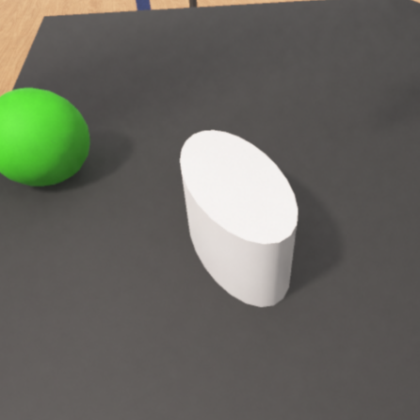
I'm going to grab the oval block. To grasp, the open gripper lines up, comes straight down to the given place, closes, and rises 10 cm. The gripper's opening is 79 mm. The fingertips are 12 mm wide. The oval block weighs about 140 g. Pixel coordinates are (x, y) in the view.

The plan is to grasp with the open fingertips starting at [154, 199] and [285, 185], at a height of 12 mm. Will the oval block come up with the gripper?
Yes.
